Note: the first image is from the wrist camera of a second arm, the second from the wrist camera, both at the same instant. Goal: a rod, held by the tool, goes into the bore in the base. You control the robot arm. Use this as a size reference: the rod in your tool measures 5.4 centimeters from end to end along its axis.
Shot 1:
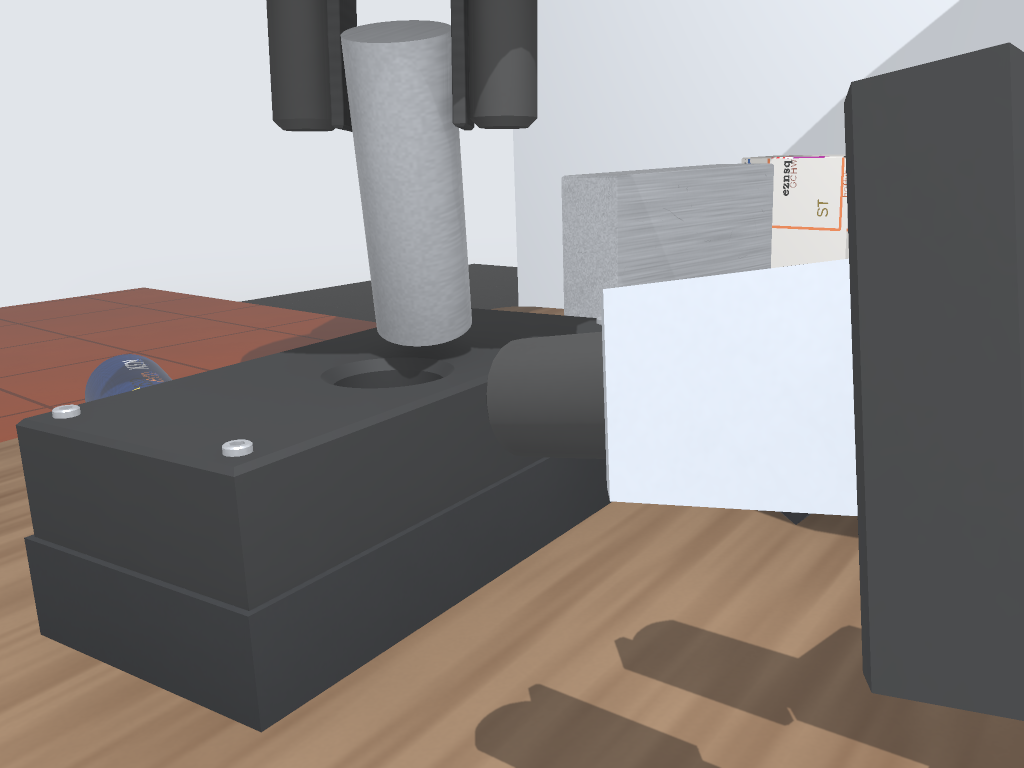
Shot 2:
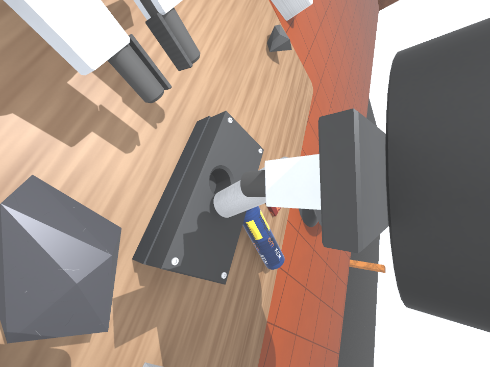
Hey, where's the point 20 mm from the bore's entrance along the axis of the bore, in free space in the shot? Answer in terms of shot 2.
(243, 179)

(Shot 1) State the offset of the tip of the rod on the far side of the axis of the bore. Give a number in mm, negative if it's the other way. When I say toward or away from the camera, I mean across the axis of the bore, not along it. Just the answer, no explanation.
14

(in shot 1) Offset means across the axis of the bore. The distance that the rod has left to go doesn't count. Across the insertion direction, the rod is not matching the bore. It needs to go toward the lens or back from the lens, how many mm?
Toward the lens, 14 mm.

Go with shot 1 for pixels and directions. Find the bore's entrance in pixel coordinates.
(388, 371)

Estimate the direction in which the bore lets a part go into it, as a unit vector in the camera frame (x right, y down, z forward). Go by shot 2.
[-0.74, 0.07, 0.66]

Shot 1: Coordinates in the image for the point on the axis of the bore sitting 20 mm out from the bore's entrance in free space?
(380, 261)

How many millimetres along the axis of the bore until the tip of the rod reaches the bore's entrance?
6 mm

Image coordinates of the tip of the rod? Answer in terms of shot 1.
(424, 323)

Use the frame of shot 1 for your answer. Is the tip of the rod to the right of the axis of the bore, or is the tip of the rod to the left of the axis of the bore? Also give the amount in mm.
7 mm right

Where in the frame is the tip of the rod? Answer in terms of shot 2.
(224, 204)

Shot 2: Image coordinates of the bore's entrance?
(222, 182)

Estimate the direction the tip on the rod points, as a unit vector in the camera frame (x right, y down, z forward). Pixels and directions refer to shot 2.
[-0.68, 0.35, 0.64]

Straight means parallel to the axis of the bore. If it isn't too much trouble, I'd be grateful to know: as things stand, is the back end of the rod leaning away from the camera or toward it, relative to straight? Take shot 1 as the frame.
Toward

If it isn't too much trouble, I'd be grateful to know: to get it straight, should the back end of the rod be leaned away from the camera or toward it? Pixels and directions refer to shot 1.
Away

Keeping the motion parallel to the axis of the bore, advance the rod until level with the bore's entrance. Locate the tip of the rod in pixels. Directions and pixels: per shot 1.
(426, 353)

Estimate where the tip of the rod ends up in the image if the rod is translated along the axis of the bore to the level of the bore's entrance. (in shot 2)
(219, 204)

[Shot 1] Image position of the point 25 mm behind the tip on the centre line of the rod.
(412, 200)
